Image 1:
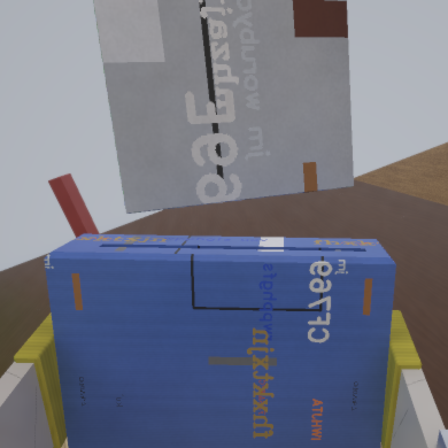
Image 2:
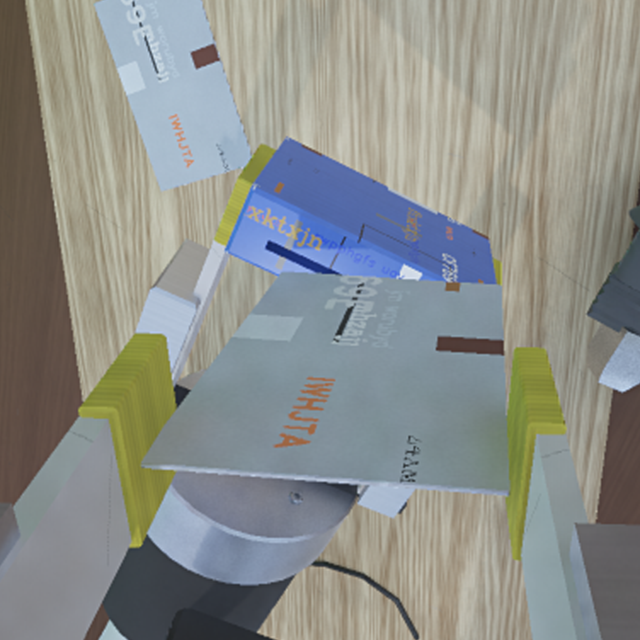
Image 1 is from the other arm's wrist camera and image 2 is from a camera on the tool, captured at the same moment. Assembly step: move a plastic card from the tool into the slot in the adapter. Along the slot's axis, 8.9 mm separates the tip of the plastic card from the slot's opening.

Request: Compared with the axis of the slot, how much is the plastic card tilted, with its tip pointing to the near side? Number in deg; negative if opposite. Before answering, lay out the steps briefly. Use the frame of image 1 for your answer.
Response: Tip at [249, 199]
30 mm back along its center line: [236, 53]
If it were straight, that would be at [249, 52]
The difference has a component of 0.8 px to the far side
At about 0.6 px/mm, that's 0.8 / 0.6 = 1.3 mm
Its tail end leans asin(1.3 / 30) = 2° that way, so its tip points to the near side
Final answer: +2

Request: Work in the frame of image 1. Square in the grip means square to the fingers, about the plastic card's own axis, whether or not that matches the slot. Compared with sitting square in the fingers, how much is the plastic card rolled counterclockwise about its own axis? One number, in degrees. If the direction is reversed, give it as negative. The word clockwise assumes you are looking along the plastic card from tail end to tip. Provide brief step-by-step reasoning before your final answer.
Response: Across its tip, its midline runs from [133, 213] to [348, 187]
Square in the fingers, that would run from [133, 213] to [347, 187]
So it's rolled about 0°
Final answer: 0

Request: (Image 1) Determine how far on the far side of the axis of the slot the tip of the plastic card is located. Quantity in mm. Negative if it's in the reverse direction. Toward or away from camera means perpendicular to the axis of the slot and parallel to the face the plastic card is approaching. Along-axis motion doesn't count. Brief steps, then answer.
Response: Image 1: tip at [249, 199], slot at [233, 247]
Image 2: tip at [391, 279], slot at [366, 291]
Let g be the gap along the axis, d the offset away from image 1's camera, and s the offset to the right in image 1
s ≈ 3.7 mm
In image 1 it looks 10.8 mm out along the axis: 0.97 g + 0.23 d = 10.8
In image 2 it looks -3.9 mm out along the axis: 0.43 g - 0.89 d + 0.17 s = -3.9
Solving: g = 8.9 mm, d = 9.4 mm
Final answer: +9.4

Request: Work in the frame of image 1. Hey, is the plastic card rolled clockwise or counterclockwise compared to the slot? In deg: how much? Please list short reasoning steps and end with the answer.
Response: Across its tip, its midline runs from [133, 213] to [348, 187]
Matched to the slot, that would run from [136, 207] to [364, 190]
So it's rolled about 25° counterclockwise
Final answer: Counterclockwise, 25 degrees

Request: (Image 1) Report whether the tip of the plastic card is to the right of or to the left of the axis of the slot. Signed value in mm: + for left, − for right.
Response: -3.7

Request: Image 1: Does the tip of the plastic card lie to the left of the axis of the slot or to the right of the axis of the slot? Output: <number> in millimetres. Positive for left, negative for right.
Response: -3.7

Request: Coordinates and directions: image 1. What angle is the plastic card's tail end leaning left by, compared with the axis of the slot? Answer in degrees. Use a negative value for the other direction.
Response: +5
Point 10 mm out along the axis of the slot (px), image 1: [232, 200]
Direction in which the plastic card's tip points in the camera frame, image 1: [0.07, 0.96, 0.27]
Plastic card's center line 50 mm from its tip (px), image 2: [359, 369]
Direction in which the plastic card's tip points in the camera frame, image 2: [0.07, -0.40, 0.91]
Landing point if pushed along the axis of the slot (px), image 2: [392, 265]
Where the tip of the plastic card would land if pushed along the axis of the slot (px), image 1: [250, 238]

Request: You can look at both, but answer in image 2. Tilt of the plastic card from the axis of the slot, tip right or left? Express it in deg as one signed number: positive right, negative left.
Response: +4

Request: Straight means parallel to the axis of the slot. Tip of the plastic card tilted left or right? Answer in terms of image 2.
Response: Right
